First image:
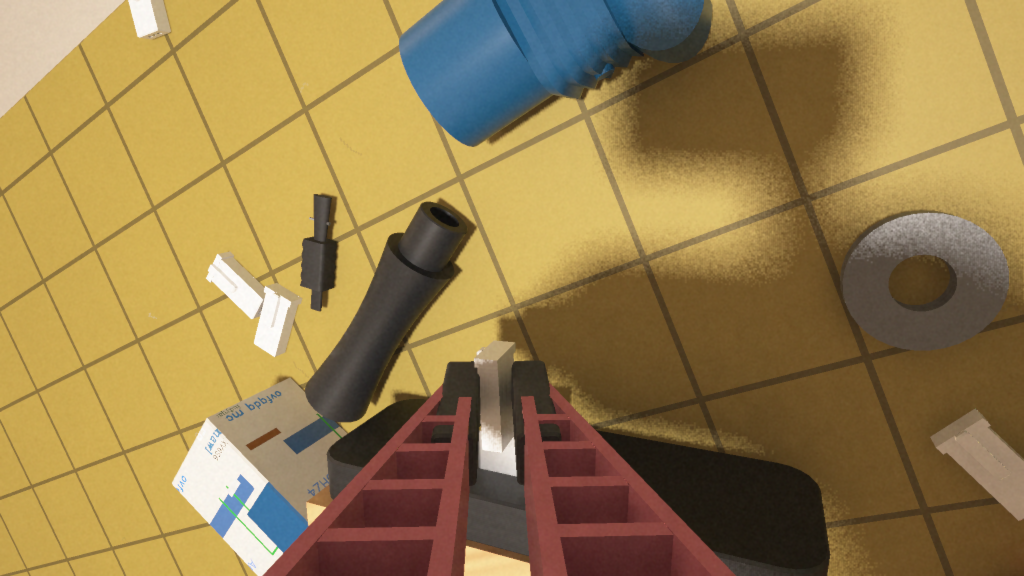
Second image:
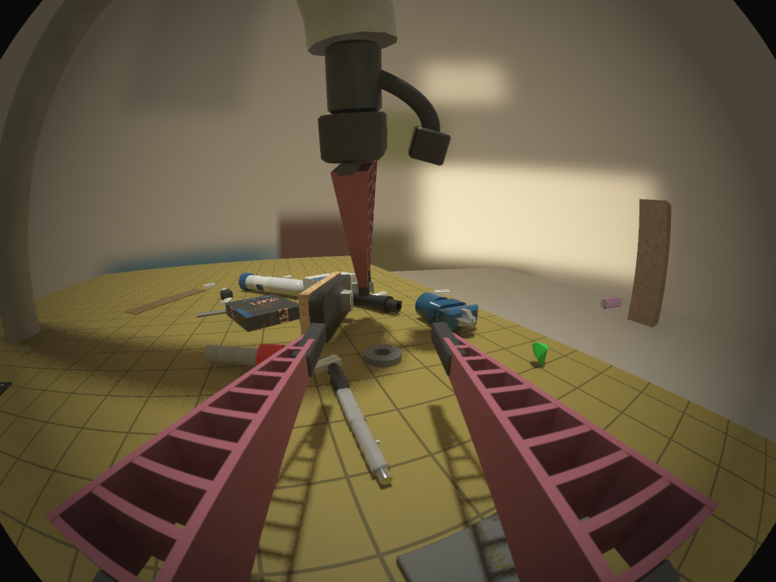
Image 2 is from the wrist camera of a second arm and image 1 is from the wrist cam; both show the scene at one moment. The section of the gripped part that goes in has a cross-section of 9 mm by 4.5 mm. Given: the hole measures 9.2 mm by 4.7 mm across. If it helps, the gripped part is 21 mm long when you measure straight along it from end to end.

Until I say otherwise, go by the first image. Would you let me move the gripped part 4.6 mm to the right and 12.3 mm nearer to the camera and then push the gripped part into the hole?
Not yet. That move goes the wrong way. Swing the gripped part's back end 2° to the right and 2° further from the camera, pivoting on its tip. Move the gripped part 4.6 mm to the right and 12.3 mm further from the camera. Then slide it straight in.
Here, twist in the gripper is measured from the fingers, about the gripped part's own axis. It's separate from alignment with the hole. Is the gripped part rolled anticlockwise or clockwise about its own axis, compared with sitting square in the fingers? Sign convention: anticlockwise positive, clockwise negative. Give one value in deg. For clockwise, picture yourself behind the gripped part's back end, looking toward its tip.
-22
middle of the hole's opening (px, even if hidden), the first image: [520, 418]
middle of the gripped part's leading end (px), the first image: [500, 441]
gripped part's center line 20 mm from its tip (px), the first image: [495, 355]
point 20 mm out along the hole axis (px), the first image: [521, 338]
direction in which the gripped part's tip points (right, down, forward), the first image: [0.04, 0.96, 0.27]
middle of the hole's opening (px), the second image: [351, 300]
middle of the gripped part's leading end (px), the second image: [352, 287]
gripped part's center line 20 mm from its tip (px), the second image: [372, 287]
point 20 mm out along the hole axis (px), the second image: [372, 301]
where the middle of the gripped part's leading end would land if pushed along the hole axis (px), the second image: [351, 287]
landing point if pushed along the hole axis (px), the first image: [500, 443]
